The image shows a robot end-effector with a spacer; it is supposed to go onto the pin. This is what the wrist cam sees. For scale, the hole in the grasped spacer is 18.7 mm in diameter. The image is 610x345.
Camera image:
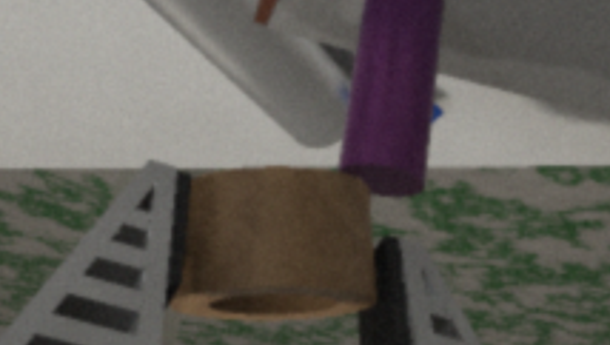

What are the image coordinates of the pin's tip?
(380, 181)

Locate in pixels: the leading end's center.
(271, 193)

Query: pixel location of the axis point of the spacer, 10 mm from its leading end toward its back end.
(272, 260)

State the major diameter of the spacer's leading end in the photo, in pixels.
196

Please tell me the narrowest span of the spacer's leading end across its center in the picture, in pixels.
51

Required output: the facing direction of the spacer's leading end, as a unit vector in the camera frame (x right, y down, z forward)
[-0.02, -0.89, 0.46]

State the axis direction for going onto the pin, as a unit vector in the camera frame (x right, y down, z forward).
[0.18, -0.84, 0.51]

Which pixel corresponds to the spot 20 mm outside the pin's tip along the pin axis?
(363, 310)

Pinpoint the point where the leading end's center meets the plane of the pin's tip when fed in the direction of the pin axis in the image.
(278, 155)

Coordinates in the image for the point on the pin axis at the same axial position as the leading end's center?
(375, 218)

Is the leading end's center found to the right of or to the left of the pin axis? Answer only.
Left

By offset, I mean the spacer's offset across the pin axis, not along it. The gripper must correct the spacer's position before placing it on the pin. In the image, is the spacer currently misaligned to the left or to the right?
To the left

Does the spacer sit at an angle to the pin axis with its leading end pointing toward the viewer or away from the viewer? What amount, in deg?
4° toward

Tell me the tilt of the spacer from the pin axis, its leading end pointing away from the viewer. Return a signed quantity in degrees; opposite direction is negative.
-4

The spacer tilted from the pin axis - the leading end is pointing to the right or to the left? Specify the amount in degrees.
11° left

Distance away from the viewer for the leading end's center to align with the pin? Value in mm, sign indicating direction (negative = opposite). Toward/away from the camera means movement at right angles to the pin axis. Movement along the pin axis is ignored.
3.2

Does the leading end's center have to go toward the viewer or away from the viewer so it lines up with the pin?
Away
